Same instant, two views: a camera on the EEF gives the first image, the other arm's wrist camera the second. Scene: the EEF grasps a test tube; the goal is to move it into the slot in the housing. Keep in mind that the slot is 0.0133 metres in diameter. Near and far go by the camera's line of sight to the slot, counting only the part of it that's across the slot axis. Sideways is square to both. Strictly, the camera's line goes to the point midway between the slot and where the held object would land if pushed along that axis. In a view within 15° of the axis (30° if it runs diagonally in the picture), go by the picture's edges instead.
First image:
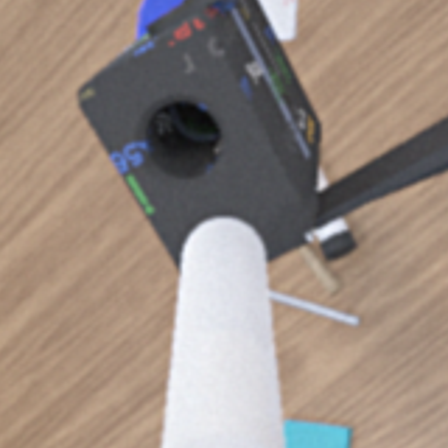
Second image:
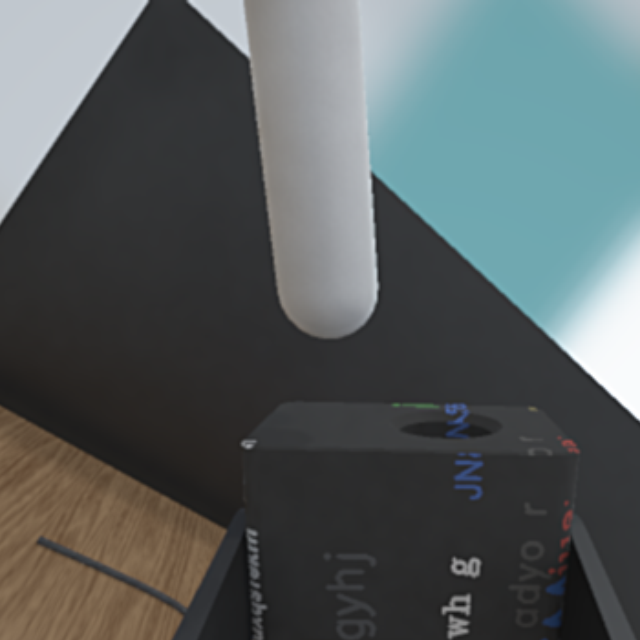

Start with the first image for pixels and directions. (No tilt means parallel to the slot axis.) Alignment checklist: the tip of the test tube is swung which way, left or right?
left

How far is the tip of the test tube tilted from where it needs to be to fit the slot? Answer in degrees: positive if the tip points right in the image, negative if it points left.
-6°

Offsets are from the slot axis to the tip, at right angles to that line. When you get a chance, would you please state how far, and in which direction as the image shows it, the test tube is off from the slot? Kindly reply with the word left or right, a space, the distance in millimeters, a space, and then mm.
right 12.8 mm

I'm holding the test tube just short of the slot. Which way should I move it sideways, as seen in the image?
Left.

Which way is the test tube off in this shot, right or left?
It's off to the right.

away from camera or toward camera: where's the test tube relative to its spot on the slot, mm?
away from camera, 9.0 mm
